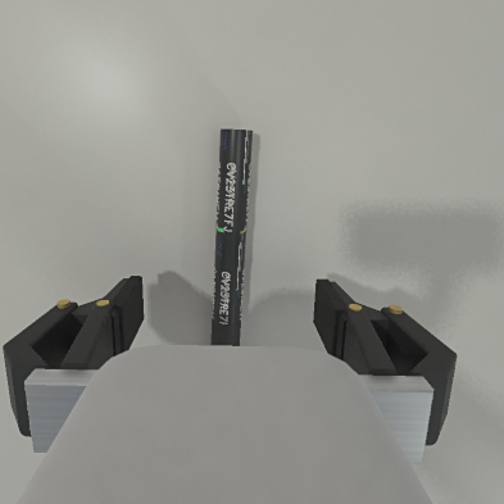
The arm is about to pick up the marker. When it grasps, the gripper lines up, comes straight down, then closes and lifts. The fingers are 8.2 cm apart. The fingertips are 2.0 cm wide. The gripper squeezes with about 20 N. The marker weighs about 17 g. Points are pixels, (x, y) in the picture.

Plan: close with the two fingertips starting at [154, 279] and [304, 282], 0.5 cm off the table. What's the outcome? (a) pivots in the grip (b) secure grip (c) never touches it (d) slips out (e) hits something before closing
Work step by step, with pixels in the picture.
Way in: clear.
The fingers overlap it by 1.1 cm from their tips.
Width at the pads: 1.6 cm
Once gripped, the pads press on it head-on.
Weight: about 17 g
Center of mass: [229, 266], 1.0 cm horizontally from the middle of where it's gripped
The pads can hold that.
Answer: b
